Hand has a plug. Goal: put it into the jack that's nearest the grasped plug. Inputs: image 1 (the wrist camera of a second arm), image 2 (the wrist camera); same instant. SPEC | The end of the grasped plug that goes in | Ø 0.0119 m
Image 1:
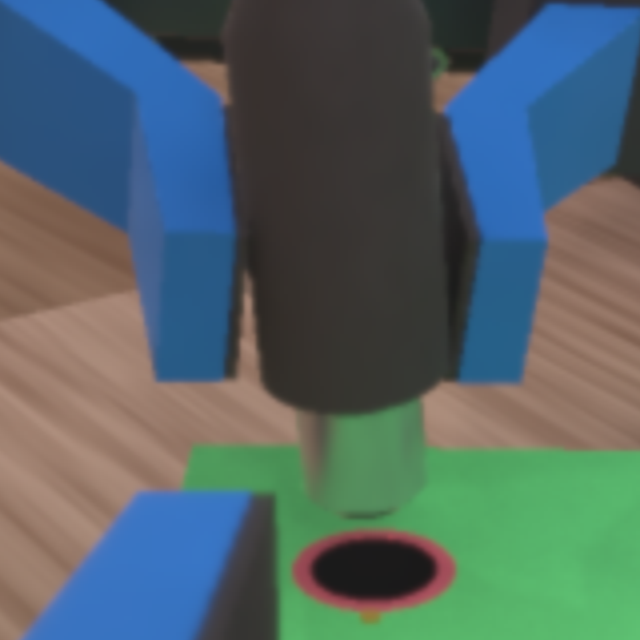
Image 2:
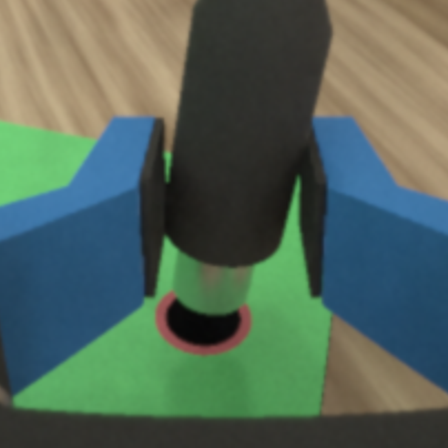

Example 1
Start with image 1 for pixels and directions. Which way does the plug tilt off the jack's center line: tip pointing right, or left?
right
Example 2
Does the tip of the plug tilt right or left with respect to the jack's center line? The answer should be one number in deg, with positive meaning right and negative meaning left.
4.6
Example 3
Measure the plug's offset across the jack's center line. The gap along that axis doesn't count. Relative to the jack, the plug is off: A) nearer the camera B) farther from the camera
B
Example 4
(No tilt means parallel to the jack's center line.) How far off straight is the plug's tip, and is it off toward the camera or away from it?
4.7°, away from the camera
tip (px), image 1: [366, 495]
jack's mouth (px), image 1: [374, 569]
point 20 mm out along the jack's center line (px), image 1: [375, 378]
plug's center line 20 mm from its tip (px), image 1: [350, 308]
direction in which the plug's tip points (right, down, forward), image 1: [0.04, 0.90, 0.43]
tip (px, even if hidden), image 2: [208, 294]
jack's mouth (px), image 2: [203, 317]
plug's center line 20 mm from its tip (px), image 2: [229, 194]
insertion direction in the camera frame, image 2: [-0.07, 0.88, 0.47]
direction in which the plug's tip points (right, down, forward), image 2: [-0.16, 0.90, 0.40]
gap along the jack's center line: 7 mm
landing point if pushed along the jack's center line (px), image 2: [206, 324]
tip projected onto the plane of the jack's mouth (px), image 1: [366, 562]
